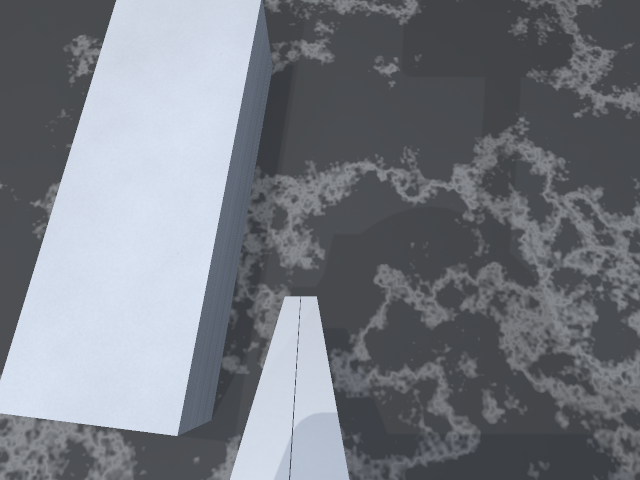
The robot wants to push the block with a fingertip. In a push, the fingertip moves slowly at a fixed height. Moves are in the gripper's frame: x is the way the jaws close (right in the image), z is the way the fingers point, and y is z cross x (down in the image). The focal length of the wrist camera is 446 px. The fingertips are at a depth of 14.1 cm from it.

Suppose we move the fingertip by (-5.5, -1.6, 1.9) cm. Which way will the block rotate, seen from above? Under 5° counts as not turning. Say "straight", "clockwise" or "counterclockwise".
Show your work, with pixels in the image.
The push goes from (301, 310) to (135, 235).
In the image, it goes mostly left.
The center of mass is at (166, 197). Projected to the push's height, it's at (151, 180).
The push's line passes below the center of mass.
Pushing left, below the center of mass, turns it clockwise.
Answer: clockwise

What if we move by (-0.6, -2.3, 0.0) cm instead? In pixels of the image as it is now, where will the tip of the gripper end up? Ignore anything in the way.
(280, 250)

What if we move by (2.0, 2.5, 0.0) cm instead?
(359, 362)

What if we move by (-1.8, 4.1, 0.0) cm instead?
(255, 390)

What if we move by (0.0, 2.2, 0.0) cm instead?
(302, 356)
